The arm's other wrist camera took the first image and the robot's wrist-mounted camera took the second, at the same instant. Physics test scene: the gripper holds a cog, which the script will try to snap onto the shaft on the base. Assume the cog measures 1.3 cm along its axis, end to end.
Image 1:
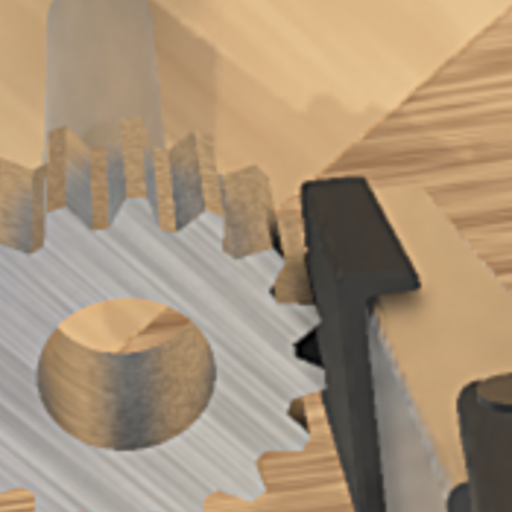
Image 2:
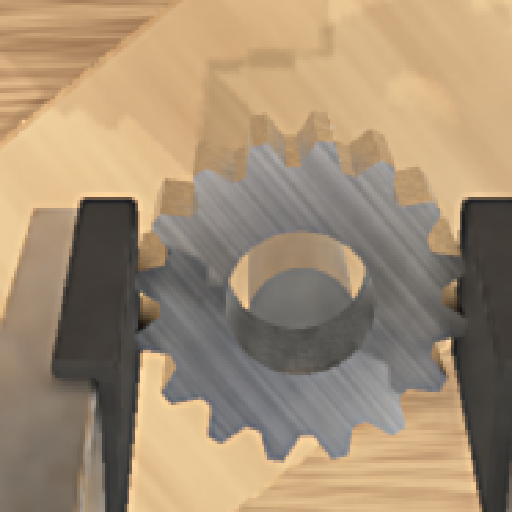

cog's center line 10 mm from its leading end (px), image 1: (125, 352)
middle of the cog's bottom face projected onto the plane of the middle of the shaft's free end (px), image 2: (296, 261)
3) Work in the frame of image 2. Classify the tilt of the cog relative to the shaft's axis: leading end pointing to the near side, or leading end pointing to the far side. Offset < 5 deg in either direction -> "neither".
neither
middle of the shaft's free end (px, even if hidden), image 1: (107, 218)
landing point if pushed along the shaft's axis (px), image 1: (121, 281)
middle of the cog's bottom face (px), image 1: (121, 282)
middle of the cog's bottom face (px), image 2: (296, 262)
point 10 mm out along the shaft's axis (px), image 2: (305, 353)
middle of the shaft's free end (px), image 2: (302, 319)
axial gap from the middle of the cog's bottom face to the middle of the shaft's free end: 0 mm
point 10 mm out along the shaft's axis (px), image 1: (109, 285)
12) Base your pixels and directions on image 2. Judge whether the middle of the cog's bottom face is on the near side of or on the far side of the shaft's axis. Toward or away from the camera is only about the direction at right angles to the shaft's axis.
near side
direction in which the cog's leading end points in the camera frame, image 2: [0.00, -0.14, 0.99]
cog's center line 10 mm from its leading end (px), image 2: (299, 293)
